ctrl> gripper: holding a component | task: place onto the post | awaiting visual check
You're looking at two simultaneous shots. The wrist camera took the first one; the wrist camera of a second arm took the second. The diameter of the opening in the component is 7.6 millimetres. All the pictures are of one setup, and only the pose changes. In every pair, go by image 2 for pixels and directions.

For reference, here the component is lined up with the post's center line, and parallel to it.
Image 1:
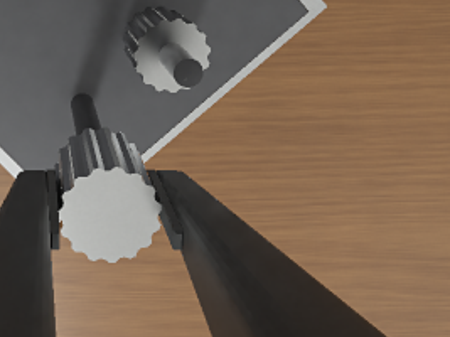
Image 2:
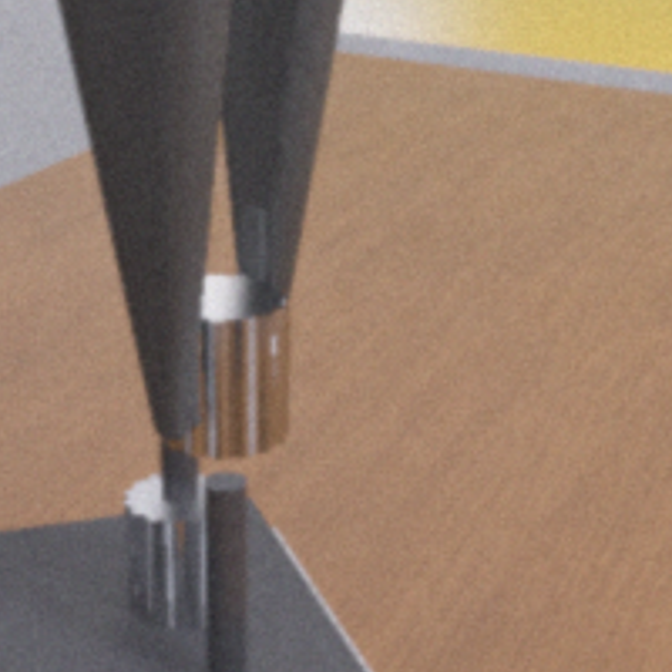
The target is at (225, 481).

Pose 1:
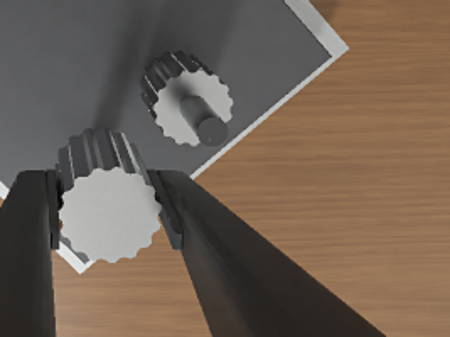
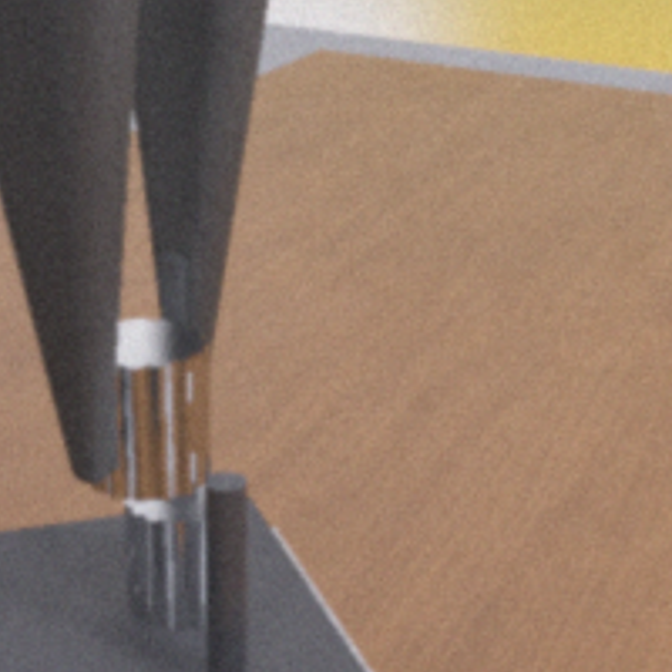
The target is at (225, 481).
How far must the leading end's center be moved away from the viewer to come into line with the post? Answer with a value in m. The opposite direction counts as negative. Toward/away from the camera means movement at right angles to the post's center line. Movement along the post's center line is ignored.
-0.0022

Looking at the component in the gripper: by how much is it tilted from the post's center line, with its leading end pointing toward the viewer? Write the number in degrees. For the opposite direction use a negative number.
0

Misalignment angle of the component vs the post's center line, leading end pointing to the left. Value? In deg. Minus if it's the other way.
0
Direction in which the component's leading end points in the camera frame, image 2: [-0.05, 0.88, 0.47]

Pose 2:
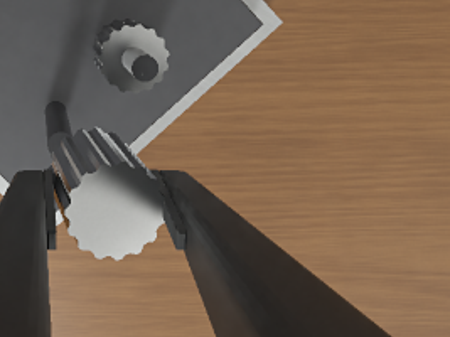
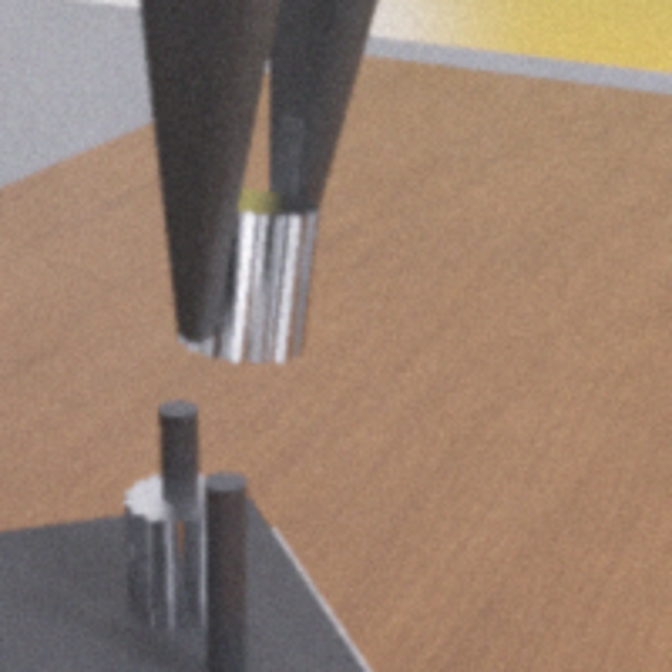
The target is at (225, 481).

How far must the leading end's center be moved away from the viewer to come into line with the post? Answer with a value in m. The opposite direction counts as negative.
-0.0055

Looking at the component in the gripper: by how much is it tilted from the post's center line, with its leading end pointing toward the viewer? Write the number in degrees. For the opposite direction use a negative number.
5

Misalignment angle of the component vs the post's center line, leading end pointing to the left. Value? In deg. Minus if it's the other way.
6
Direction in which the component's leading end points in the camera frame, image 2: [-0.14, 0.92, 0.38]

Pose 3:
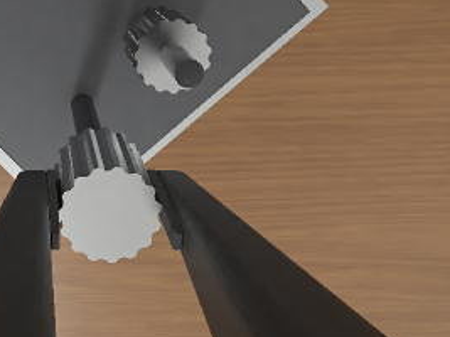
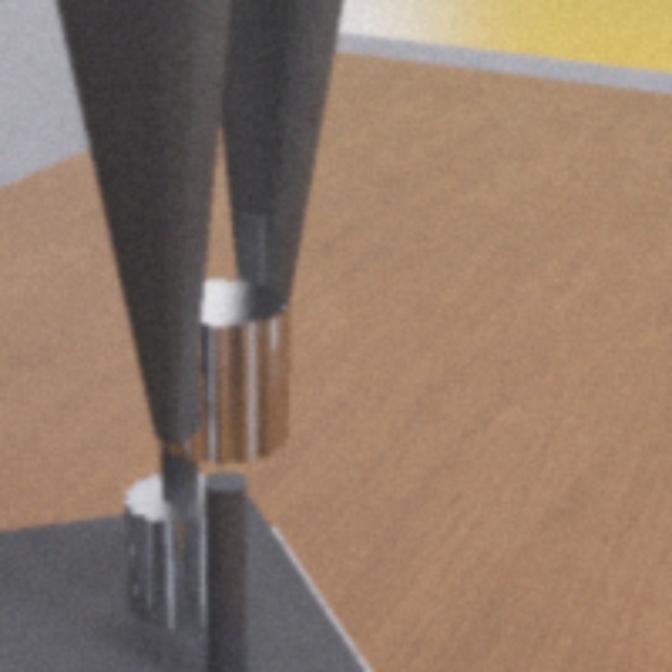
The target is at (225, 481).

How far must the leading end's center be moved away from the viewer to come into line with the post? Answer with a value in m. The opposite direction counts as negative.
0.0000

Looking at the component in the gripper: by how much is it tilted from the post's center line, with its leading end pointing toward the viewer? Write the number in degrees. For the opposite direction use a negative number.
0

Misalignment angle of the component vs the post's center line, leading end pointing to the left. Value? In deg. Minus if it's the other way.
0
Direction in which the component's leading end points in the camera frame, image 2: [-0.05, 0.88, 0.47]

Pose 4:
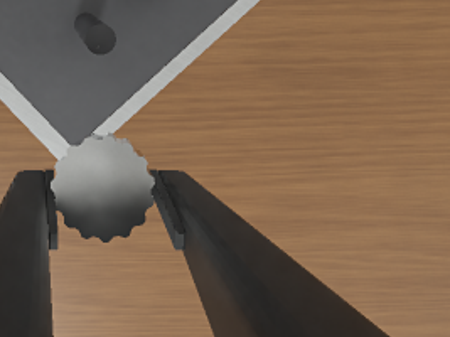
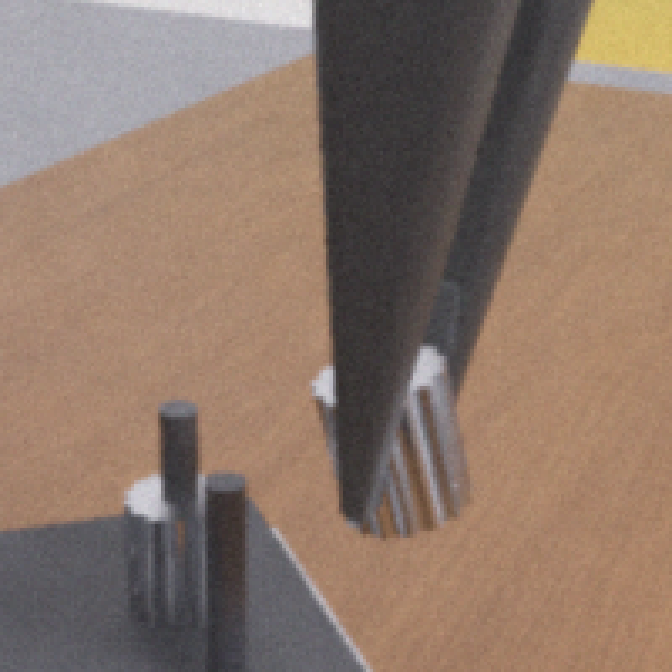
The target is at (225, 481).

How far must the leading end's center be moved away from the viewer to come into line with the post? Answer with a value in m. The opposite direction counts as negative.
0.0121

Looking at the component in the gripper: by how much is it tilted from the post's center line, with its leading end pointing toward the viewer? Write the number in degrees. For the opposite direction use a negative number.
-2

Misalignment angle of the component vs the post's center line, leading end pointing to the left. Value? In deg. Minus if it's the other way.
-15
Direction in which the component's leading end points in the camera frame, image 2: [0.20, 0.84, 0.50]
